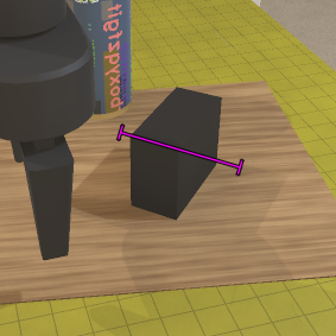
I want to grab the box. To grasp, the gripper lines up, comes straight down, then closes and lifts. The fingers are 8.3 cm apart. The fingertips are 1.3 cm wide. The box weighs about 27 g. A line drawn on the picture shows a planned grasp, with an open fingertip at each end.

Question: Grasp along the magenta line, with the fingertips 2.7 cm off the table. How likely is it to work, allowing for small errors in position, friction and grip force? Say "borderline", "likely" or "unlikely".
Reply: likely
